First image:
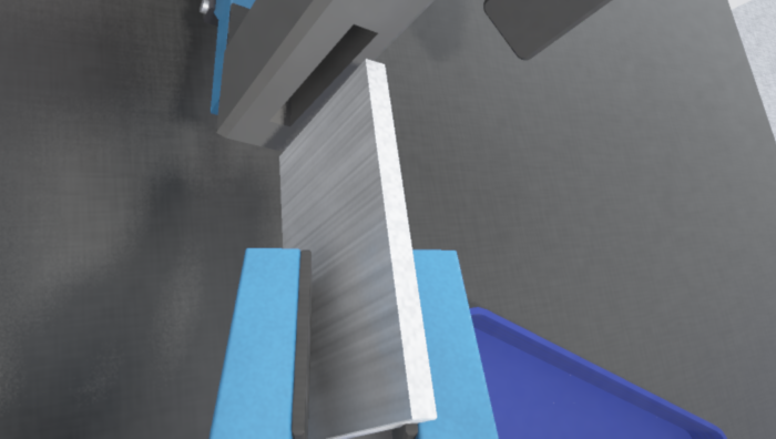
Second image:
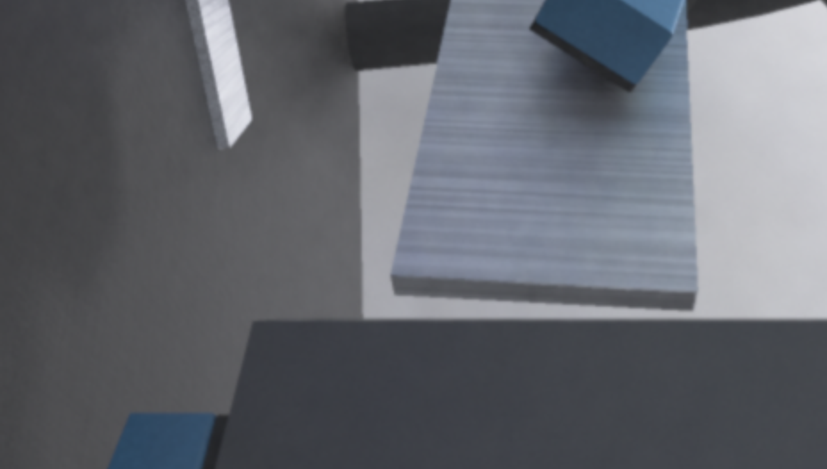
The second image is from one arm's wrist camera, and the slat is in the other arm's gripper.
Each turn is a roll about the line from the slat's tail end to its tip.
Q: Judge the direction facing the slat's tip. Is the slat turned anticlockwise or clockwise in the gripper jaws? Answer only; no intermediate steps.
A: Anticlockwise
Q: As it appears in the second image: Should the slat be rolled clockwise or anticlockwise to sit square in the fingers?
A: Clockwise
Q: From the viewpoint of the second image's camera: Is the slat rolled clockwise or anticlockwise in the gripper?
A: Anticlockwise
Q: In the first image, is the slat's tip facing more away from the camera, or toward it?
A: Away
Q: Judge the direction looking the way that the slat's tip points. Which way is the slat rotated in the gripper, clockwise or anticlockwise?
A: Clockwise
